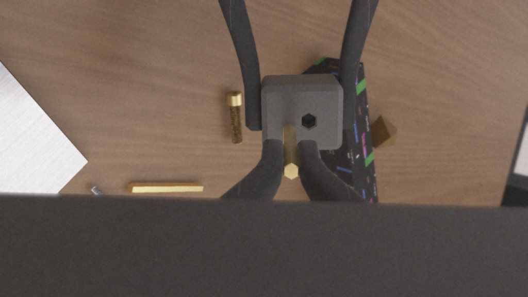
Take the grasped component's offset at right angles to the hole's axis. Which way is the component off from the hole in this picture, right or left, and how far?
Left, 8 mm
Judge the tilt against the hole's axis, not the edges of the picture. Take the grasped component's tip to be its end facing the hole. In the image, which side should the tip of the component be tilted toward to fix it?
Left
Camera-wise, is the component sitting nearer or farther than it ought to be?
farther
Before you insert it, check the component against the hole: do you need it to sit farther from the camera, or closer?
Closer
